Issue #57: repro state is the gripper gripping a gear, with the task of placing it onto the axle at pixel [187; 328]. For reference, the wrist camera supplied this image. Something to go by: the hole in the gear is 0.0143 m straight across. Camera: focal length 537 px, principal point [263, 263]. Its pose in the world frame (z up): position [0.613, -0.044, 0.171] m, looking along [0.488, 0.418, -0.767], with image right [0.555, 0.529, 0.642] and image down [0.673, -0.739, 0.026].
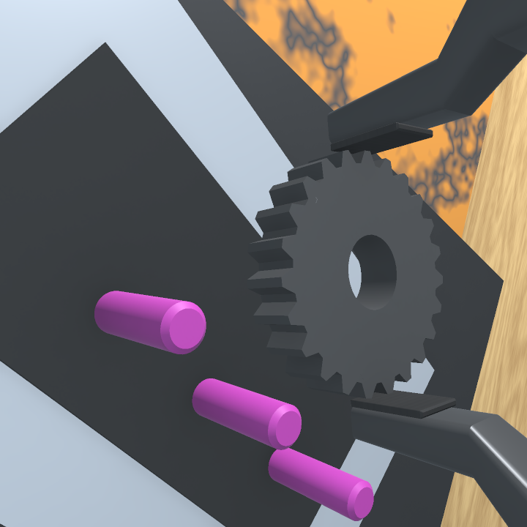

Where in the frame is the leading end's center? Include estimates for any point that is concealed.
[338, 274]

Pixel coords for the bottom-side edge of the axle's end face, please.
[184, 348]

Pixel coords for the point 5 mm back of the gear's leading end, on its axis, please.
[357, 273]

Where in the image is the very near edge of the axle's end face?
[169, 327]

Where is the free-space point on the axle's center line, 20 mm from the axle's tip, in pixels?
[234, 339]

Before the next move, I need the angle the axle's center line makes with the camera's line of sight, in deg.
32.9

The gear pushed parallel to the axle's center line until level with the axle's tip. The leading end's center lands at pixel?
[214, 267]

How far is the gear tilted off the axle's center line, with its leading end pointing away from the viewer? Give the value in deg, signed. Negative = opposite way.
1.1

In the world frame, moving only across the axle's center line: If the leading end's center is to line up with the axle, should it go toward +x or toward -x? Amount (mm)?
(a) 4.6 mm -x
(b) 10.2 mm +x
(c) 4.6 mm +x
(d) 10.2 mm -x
c

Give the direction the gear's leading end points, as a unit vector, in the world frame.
[0.07, -0.07, -1.00]

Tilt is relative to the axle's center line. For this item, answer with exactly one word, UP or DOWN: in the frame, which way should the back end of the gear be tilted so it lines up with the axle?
DOWN

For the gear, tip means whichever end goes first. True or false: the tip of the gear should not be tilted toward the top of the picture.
False

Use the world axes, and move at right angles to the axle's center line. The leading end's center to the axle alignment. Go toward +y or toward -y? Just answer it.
-y

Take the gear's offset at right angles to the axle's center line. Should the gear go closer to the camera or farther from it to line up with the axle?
Closer

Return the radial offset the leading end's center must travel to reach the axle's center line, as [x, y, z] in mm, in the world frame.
[4.6, -16.9, 0.0]
